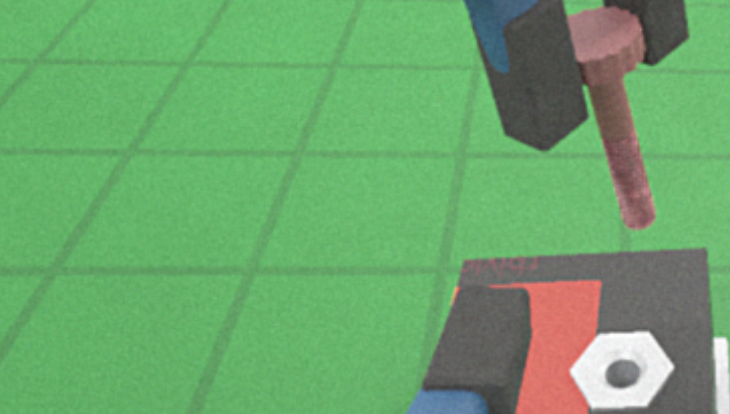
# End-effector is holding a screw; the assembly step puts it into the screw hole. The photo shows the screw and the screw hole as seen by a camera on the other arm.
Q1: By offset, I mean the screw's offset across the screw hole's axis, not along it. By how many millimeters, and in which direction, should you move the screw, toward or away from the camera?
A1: 7 mm toward the camera
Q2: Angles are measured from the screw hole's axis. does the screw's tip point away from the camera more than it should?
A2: yes
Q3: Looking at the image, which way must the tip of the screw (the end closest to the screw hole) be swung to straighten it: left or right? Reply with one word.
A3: left
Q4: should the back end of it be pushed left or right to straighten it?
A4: right
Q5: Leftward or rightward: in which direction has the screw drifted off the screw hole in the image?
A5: Rightward
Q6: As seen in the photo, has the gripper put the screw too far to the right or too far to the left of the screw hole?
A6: It has put it too far to the right.
